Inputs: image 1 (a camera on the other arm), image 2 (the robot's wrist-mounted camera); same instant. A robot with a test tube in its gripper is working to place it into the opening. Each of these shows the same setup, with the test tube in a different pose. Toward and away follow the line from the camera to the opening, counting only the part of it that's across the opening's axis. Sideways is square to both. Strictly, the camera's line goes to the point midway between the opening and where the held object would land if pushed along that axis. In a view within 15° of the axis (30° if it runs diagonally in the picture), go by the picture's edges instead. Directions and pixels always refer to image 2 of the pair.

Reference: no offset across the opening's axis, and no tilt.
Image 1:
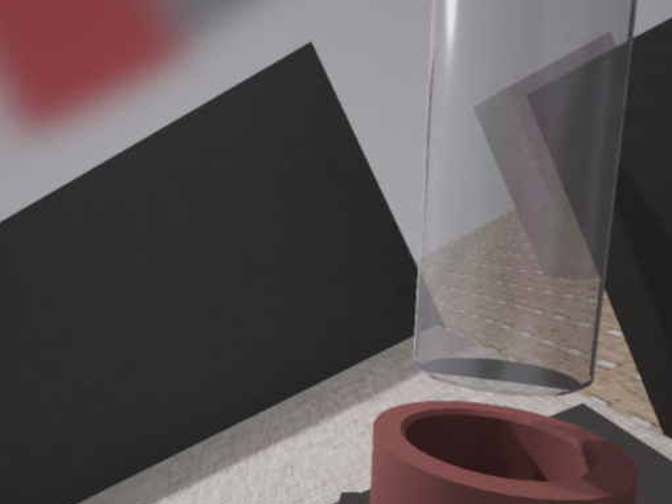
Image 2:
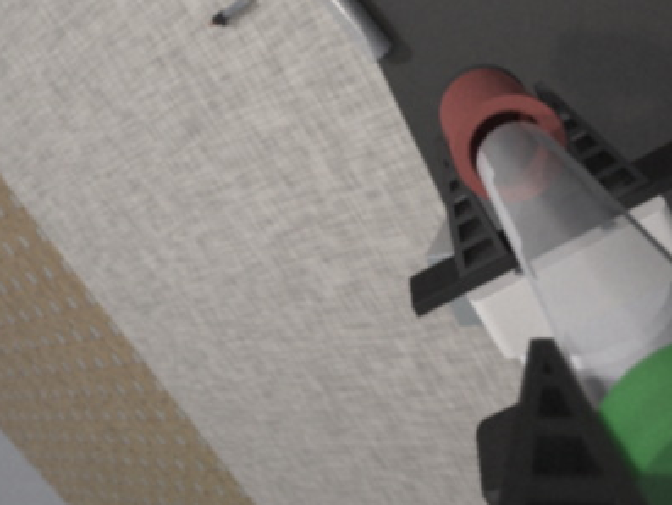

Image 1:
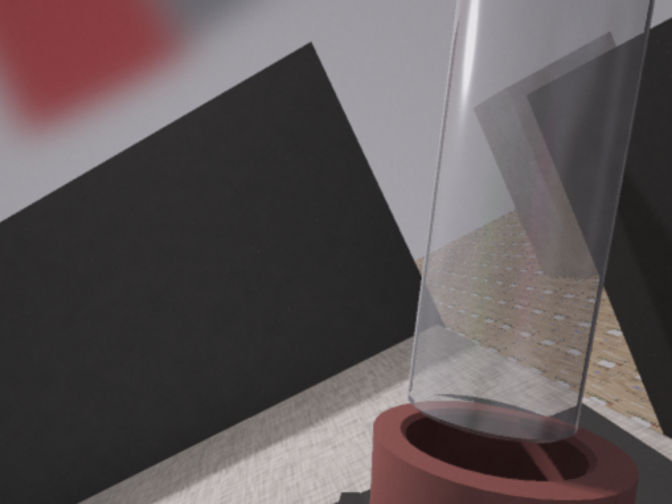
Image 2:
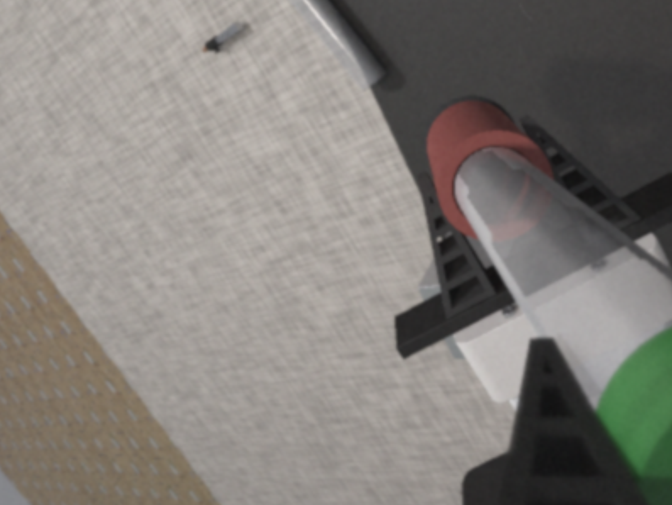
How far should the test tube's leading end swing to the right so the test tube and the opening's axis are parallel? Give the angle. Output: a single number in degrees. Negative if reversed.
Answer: +4
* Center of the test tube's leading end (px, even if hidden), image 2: (493,185)
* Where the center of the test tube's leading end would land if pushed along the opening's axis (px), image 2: (492,182)

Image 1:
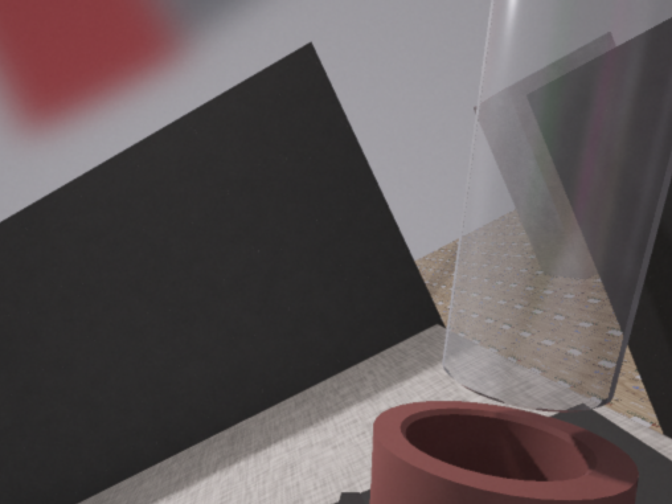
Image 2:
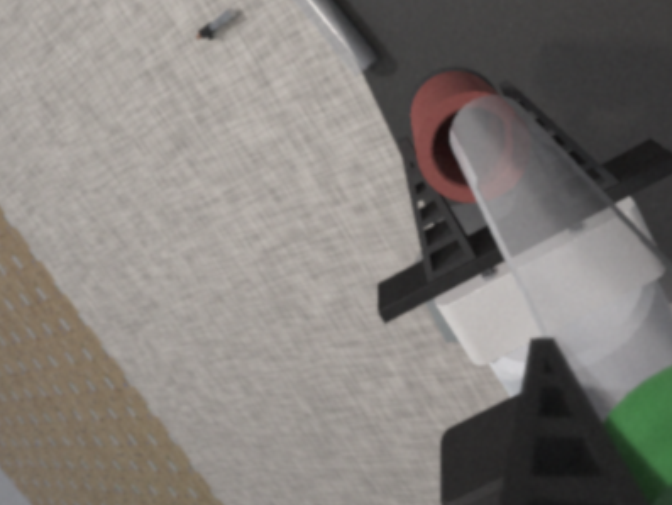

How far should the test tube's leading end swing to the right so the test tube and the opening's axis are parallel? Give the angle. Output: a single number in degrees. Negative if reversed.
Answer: +4
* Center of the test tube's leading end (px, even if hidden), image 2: (489,132)
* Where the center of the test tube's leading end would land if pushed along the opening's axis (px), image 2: (485,127)

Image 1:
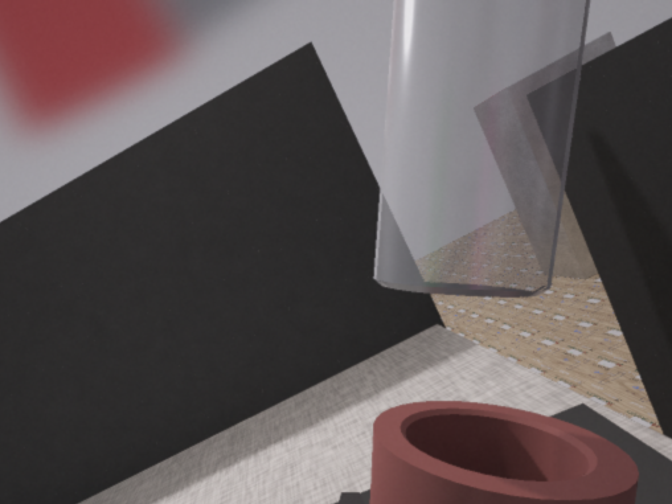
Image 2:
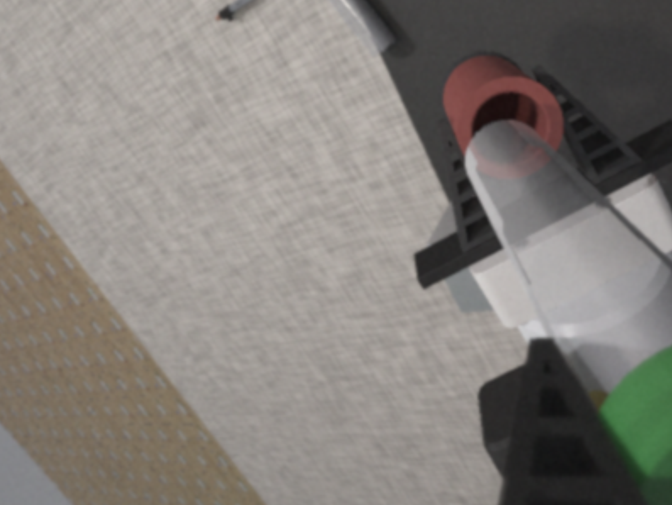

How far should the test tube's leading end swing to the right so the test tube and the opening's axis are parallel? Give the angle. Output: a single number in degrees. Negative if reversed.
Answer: +2
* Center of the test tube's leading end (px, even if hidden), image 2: (504,158)
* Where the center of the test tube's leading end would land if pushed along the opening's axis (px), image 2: (491,137)

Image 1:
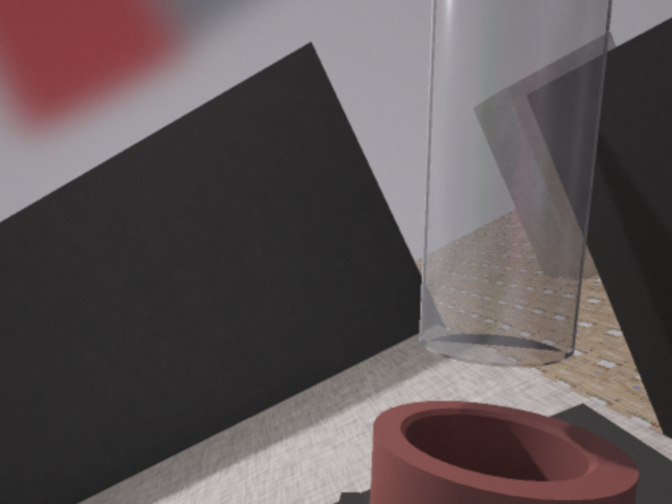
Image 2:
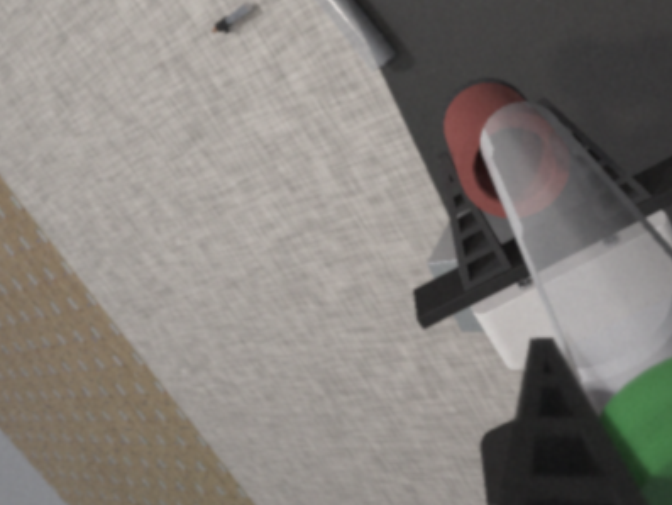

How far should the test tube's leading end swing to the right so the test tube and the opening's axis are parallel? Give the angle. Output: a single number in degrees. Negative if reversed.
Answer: 0
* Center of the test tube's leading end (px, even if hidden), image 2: (520,139)
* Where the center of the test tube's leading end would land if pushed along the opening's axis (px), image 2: (512,129)
